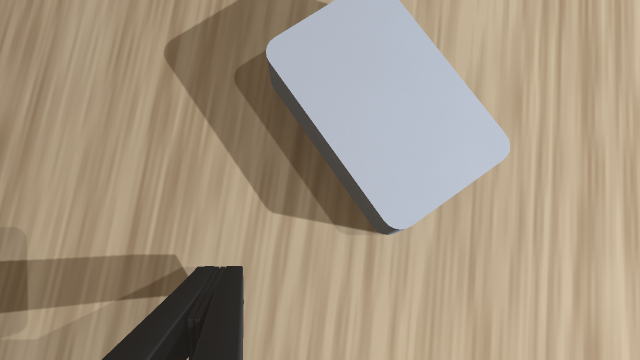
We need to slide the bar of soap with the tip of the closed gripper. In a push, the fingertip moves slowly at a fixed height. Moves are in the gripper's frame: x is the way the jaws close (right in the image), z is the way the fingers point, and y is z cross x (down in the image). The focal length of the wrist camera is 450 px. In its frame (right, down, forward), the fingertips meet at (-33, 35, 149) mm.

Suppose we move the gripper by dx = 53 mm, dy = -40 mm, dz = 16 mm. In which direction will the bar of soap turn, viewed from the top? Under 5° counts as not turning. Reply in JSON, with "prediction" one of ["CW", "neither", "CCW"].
{"prediction": "CCW"}
